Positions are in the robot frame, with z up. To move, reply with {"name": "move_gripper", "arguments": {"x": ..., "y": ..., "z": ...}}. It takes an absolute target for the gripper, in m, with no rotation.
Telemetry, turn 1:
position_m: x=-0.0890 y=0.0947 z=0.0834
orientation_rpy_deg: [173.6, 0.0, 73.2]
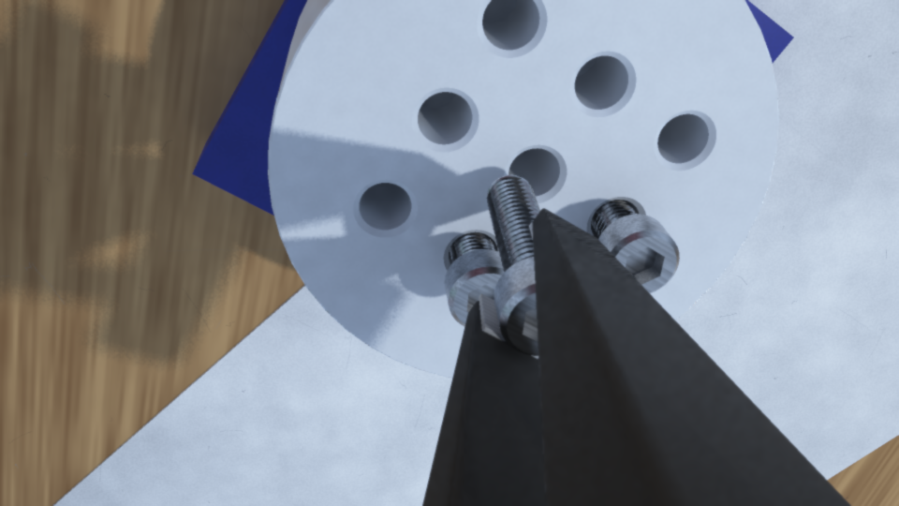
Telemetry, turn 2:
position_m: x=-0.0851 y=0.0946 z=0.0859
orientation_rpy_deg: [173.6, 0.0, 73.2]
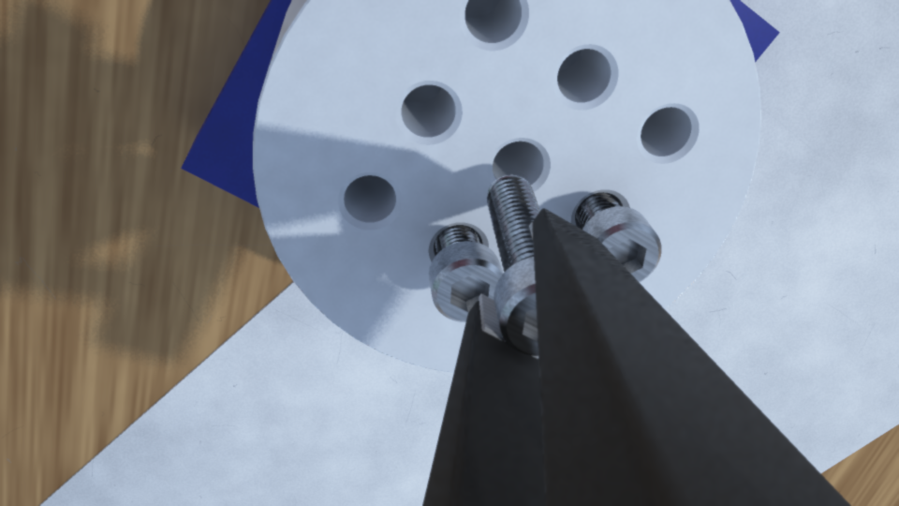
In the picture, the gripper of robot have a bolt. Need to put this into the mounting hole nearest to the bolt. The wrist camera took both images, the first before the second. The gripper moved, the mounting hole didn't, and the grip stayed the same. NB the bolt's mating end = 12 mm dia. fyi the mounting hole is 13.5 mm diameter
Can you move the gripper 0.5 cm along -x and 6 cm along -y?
{"name": "move_gripper", "arguments": {"x": -0.0901, "y": 0.0346, "z": 0.0859}}

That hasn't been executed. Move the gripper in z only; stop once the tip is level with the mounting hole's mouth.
{"name": "move_gripper", "arguments": {"x": -0.0851, "y": 0.0946, "z": 0.0769}}
